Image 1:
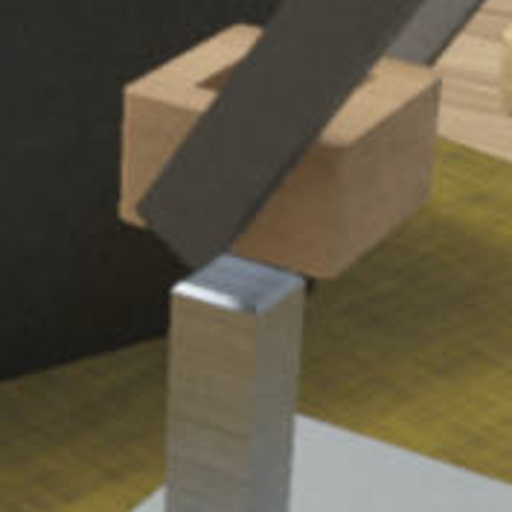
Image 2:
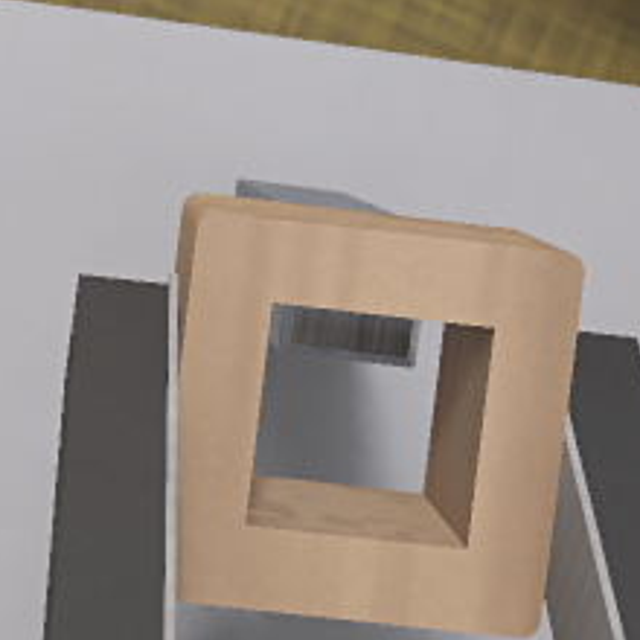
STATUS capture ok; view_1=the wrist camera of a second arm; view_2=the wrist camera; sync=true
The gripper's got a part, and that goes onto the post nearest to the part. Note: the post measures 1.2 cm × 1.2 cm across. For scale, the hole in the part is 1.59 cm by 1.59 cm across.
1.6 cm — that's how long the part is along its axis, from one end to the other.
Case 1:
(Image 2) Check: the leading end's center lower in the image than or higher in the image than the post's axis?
lower
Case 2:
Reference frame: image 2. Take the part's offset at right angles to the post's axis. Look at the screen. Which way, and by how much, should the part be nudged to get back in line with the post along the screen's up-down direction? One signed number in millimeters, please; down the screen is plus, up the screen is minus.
-6 mm
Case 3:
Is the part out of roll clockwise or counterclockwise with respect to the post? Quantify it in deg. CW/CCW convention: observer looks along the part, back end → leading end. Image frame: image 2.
counterclockwise, 1°
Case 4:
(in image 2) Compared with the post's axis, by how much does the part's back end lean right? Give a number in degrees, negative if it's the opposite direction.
-1
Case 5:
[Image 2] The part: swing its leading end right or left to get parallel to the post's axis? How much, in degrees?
left, 1°
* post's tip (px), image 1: [239, 278]
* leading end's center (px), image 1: [277, 208]
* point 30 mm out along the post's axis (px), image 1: [251, 48]
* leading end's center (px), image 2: [336, 383]
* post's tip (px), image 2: [357, 292]
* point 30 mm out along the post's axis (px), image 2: [432, 345]
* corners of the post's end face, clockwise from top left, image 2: [306, 224], [424, 240], [408, 358], [290, 343]
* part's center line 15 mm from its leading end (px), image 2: [367, 423]
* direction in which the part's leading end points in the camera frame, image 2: [-0.04, -0.03, 1.00]
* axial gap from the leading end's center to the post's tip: 12 mm
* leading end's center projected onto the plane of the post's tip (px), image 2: [312, 359]
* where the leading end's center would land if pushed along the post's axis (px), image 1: [271, 301]
